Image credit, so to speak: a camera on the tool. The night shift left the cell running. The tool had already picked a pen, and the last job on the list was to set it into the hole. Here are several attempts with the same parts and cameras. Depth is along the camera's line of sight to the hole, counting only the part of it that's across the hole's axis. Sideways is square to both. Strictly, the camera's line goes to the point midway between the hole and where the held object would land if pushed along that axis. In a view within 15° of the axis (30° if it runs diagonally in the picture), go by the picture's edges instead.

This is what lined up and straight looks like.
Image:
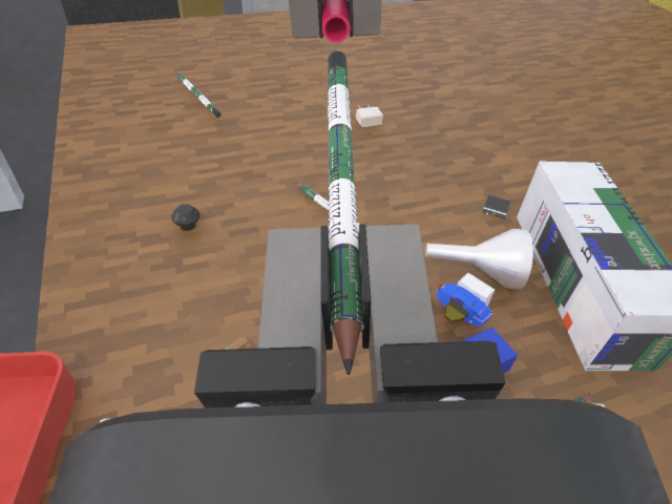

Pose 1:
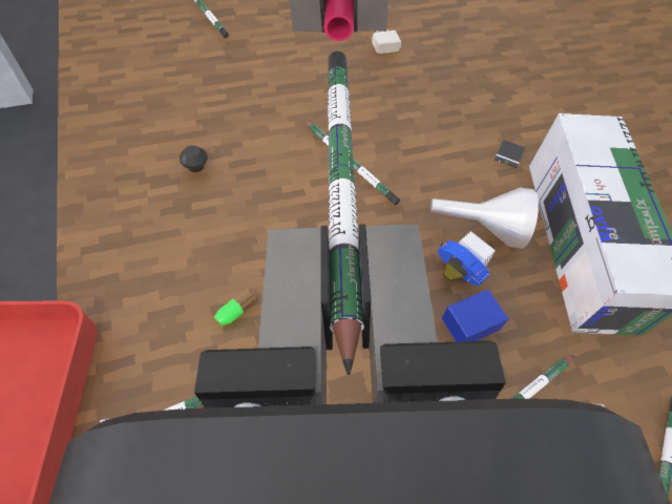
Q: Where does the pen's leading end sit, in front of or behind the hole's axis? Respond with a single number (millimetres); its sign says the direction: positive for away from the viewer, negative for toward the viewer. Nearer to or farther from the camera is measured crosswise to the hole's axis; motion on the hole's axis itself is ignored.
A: 1.9
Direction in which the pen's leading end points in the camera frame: [-0.01, -0.73, 0.68]

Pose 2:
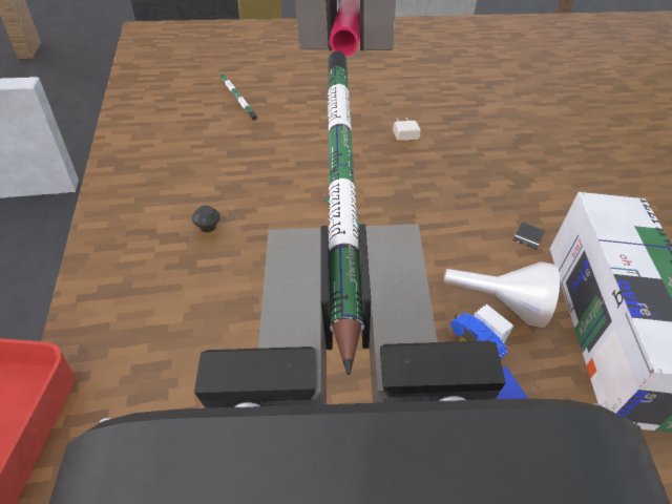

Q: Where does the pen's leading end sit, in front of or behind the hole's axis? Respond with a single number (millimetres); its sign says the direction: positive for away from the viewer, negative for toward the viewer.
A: 2.2
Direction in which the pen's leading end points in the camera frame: [-0.01, -0.73, 0.68]

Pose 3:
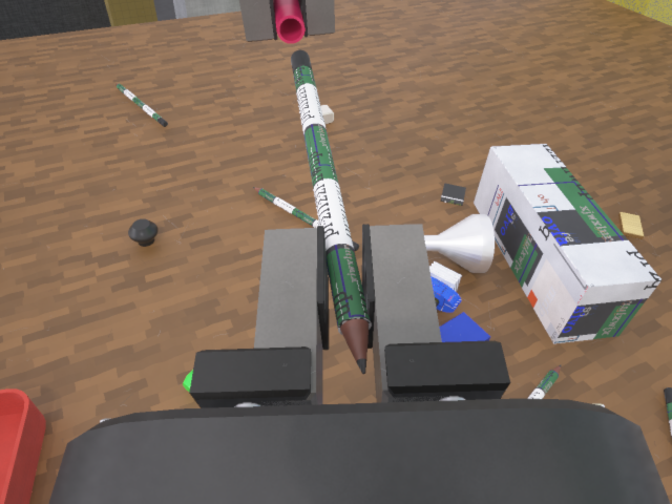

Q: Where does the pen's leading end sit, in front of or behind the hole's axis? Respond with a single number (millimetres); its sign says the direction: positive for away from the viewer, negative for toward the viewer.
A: 0.0
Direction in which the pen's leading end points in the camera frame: [-0.14, -0.73, 0.66]

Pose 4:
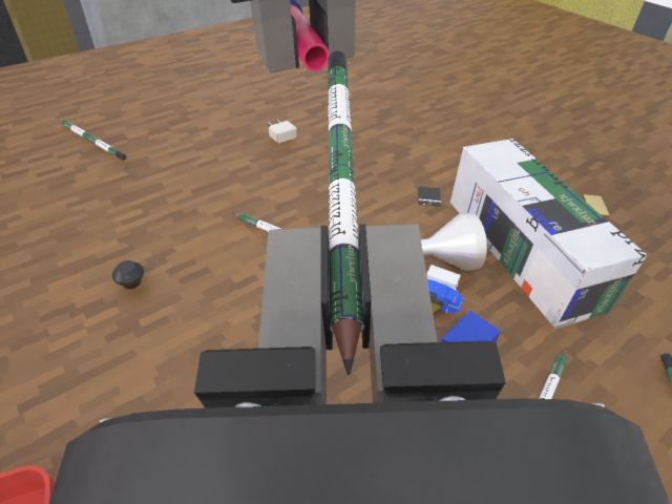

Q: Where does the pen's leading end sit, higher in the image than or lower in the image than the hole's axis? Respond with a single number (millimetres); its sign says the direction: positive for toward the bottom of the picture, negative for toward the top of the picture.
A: -6.1
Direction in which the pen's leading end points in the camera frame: [-0.01, -0.73, 0.68]

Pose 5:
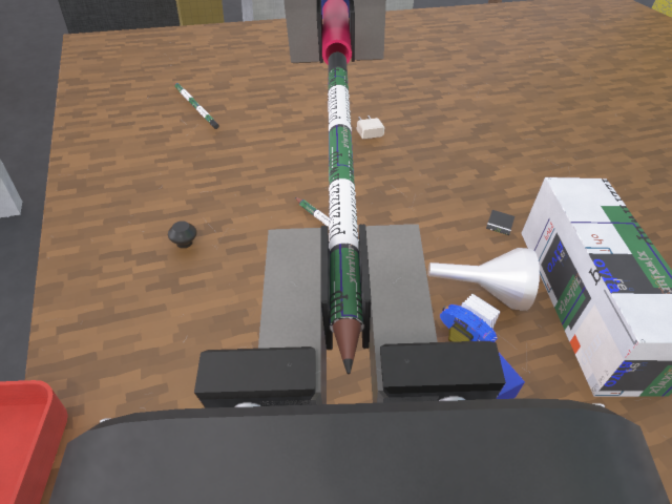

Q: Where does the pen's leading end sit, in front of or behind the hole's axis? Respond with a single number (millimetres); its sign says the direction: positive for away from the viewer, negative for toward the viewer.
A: -1.9
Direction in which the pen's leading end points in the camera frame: [-0.01, -0.73, 0.68]

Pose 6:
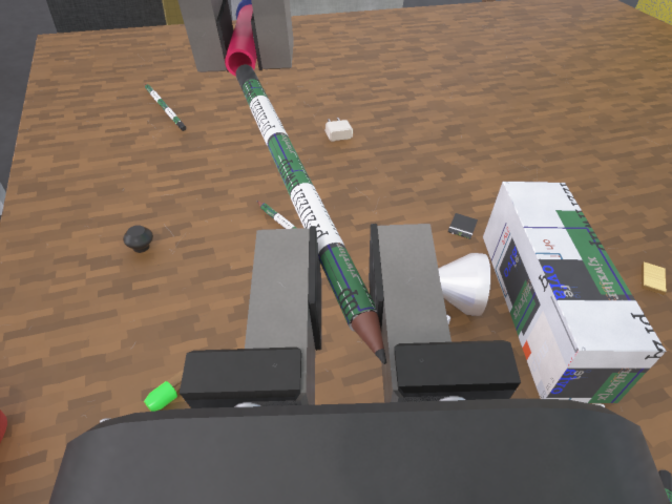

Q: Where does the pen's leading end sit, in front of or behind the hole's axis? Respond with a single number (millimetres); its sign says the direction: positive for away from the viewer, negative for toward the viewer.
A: -1.7
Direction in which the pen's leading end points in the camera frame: [-0.33, -0.67, 0.66]

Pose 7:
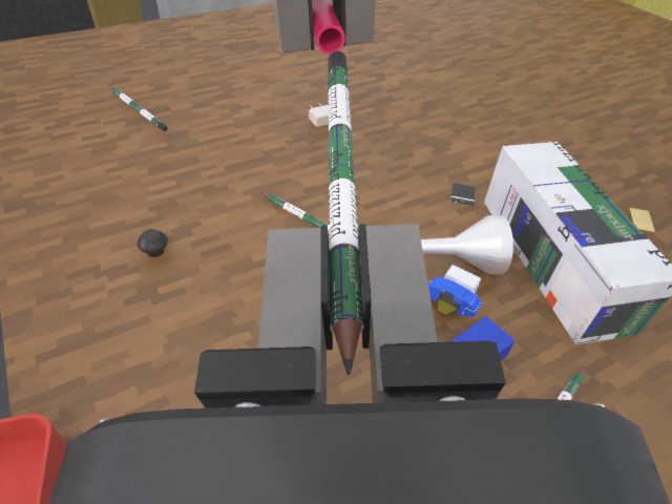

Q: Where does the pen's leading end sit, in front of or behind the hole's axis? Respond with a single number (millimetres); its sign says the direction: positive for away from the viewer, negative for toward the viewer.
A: 1.3
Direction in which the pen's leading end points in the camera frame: [-0.01, -0.73, 0.68]
